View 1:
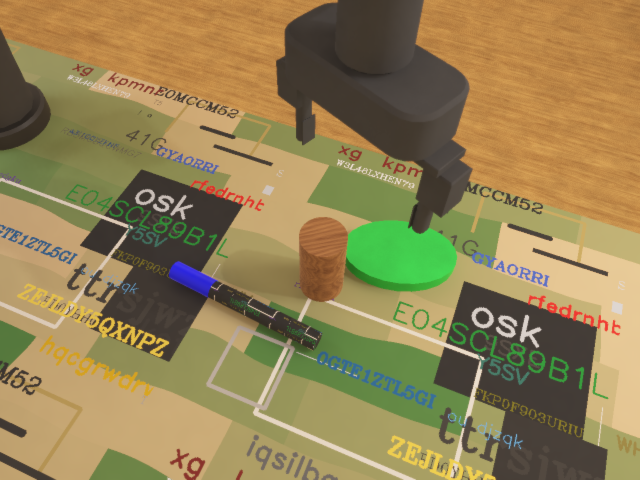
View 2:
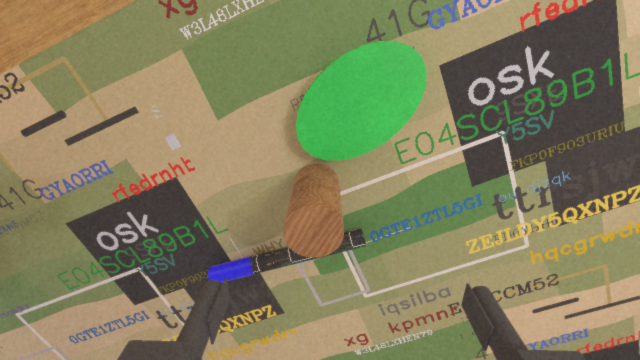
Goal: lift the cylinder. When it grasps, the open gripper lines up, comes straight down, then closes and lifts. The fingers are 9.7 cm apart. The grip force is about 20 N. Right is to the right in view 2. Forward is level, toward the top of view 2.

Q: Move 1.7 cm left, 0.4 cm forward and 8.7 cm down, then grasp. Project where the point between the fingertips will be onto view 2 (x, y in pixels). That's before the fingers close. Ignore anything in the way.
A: (312, 191)

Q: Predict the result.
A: It slips out as the fingers close.

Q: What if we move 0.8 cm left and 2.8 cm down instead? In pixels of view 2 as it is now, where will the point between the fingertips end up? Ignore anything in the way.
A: (327, 251)

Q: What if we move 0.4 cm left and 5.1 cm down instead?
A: (332, 225)

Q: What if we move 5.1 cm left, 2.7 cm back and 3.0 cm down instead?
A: (245, 289)

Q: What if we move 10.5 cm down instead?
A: (337, 185)
